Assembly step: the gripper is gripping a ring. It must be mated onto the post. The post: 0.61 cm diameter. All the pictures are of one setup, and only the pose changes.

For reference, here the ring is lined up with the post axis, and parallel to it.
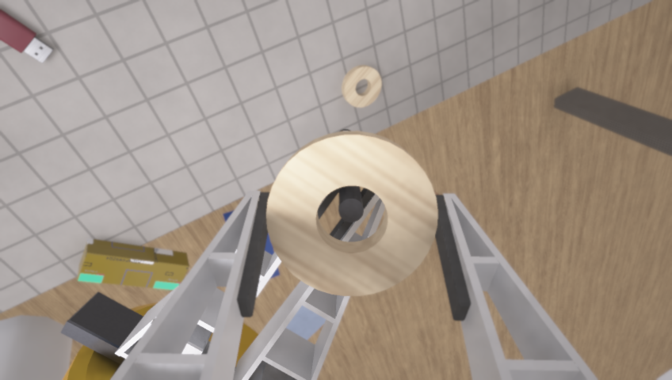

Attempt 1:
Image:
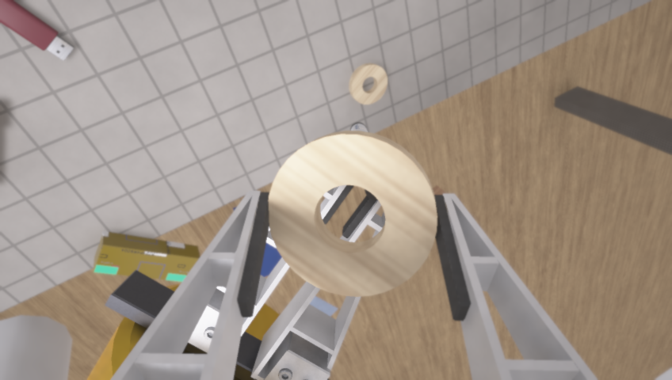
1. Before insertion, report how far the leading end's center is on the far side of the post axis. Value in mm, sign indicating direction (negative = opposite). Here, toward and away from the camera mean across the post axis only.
0.5
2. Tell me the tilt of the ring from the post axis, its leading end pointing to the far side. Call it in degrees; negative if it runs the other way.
3
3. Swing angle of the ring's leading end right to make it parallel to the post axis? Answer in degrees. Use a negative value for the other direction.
-10
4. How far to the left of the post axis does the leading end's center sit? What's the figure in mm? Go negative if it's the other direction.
6.7
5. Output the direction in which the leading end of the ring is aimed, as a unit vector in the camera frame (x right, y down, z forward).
[0.18, -0.26, 0.95]

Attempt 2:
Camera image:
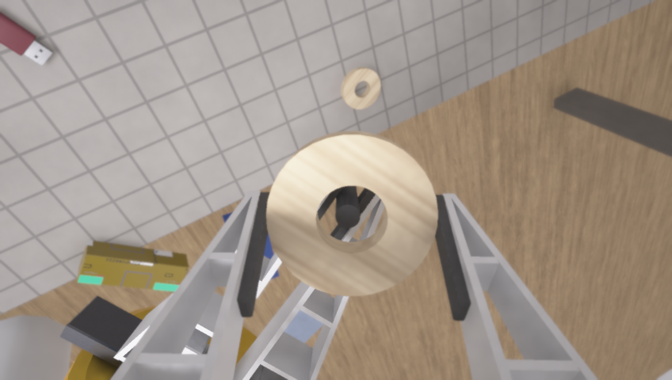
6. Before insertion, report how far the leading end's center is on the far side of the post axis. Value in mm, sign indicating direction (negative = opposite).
-1.7
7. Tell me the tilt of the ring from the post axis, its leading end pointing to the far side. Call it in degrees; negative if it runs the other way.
0
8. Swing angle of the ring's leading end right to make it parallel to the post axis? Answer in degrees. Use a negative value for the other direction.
0
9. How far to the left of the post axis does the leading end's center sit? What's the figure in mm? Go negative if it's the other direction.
-0.9
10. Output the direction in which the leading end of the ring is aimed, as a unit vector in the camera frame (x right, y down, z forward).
[0.01, -0.28, 0.96]

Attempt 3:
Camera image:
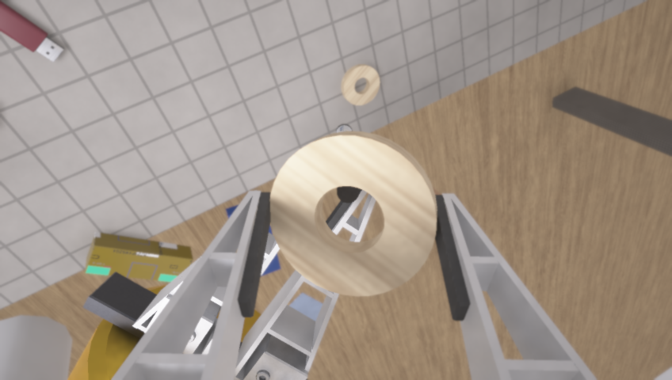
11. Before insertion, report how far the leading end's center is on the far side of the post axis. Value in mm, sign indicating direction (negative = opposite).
1.1
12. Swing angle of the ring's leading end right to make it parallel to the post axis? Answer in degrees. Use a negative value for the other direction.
-14
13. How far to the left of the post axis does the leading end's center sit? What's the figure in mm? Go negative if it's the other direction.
-1.3
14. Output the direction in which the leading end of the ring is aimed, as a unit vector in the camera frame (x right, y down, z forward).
[0.25, -0.28, 0.93]

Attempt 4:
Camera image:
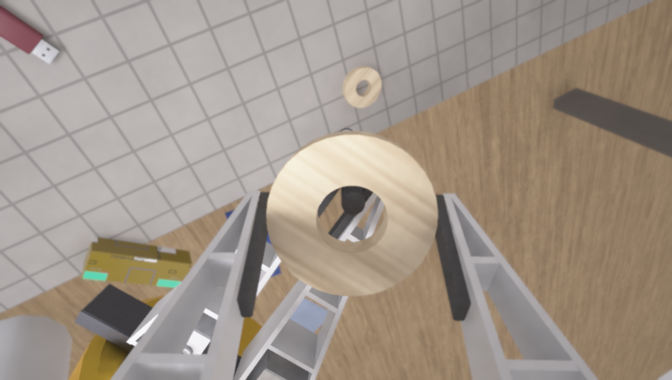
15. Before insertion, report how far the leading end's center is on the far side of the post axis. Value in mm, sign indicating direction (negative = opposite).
-0.2
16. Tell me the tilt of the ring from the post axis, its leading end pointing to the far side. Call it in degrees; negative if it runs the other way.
0
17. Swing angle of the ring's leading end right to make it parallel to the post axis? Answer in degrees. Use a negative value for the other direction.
0
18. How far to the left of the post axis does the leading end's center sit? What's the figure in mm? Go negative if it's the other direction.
0.7
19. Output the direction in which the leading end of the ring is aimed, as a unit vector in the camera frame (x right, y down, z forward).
[0.01, -0.28, 0.96]

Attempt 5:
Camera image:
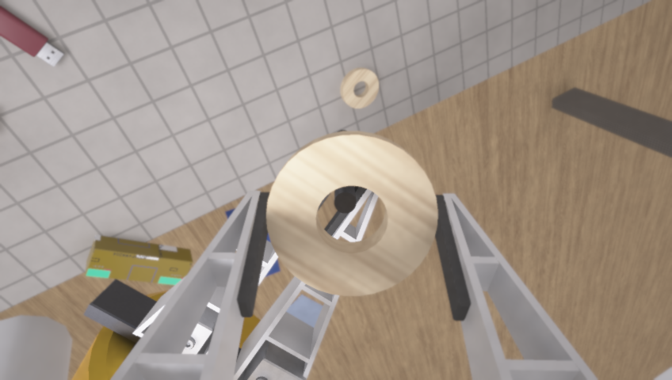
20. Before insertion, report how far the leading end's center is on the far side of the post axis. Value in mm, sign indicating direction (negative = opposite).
-2.2
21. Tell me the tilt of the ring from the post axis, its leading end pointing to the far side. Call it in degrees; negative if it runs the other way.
0
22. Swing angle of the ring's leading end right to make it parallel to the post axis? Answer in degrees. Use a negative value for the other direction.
0
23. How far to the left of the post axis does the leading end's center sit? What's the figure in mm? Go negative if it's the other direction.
-1.4
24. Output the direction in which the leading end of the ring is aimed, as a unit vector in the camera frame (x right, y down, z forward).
[0.01, -0.28, 0.96]

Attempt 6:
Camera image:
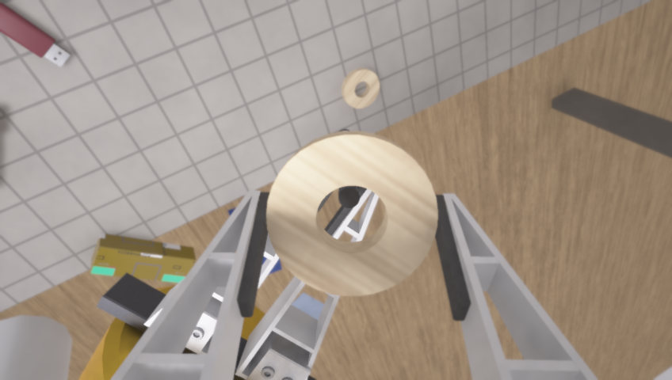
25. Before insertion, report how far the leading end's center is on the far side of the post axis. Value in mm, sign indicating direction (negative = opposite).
-2.6
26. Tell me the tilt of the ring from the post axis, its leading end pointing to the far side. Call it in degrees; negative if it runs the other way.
0
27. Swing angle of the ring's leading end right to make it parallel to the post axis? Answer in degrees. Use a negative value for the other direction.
0
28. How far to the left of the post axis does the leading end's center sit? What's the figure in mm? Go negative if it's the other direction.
-0.3
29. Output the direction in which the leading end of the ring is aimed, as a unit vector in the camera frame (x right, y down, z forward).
[0.02, -0.28, 0.96]

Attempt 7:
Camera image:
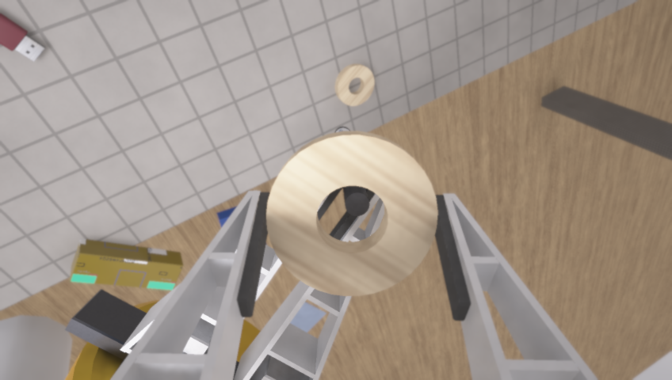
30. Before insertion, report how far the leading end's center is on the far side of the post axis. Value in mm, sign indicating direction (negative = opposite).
0.4
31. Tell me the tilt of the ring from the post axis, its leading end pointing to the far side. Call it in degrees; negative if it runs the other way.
0
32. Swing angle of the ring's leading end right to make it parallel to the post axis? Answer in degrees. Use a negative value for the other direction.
0
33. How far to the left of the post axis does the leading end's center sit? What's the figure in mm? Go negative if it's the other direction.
1.8
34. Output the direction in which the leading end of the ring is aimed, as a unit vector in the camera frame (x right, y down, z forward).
[-0.01, -0.28, 0.96]
